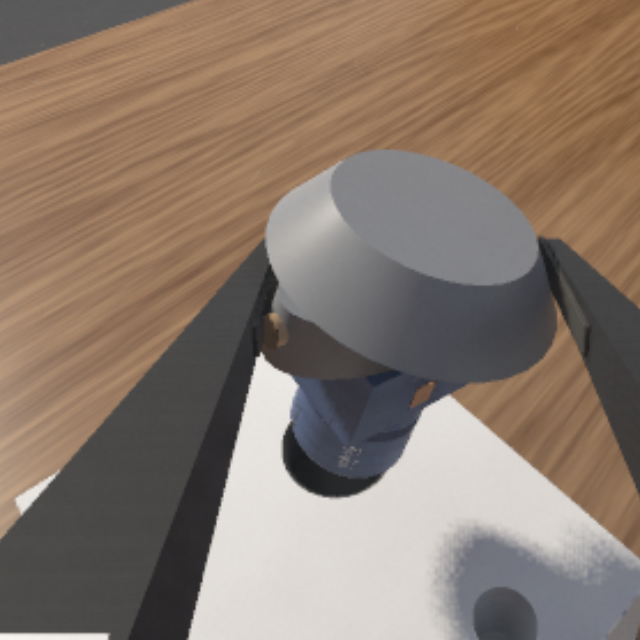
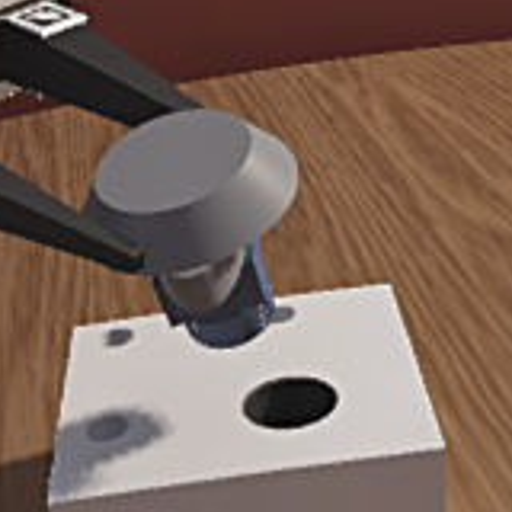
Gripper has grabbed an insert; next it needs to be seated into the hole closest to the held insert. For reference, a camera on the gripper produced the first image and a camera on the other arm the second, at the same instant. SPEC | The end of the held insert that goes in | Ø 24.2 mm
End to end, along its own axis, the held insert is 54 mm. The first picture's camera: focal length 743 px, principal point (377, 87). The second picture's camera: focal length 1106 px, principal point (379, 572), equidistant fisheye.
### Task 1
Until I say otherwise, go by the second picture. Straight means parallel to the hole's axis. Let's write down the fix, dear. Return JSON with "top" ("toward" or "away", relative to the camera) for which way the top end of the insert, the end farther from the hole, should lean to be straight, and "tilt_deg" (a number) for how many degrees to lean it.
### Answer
{"top": "away", "tilt_deg": 16}

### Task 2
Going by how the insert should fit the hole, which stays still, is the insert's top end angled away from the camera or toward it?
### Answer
The top end is angled 16 degrees toward the camera.

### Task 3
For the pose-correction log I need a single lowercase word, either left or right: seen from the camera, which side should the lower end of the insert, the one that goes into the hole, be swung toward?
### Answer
left

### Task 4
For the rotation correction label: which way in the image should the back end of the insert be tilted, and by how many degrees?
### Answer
Right, 8°

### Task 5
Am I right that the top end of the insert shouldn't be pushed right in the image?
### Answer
No

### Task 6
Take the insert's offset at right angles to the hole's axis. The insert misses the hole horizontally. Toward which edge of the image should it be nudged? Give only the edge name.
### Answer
right

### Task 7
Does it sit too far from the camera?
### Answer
Yes.
